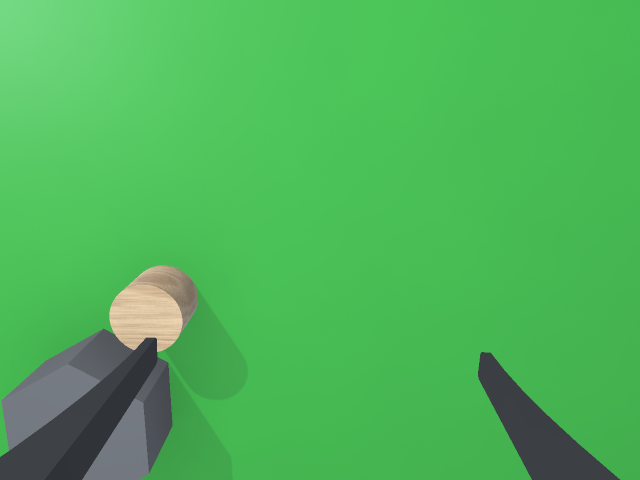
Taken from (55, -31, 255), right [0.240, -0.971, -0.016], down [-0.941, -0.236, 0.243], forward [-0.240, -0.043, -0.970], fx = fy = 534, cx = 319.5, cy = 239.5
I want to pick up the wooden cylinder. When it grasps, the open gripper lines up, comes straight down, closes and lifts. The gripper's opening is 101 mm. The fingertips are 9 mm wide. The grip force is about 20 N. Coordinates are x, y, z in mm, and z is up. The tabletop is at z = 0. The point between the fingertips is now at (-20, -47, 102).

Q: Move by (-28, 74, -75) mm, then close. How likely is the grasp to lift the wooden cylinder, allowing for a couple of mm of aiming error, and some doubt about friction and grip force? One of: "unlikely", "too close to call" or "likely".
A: likely
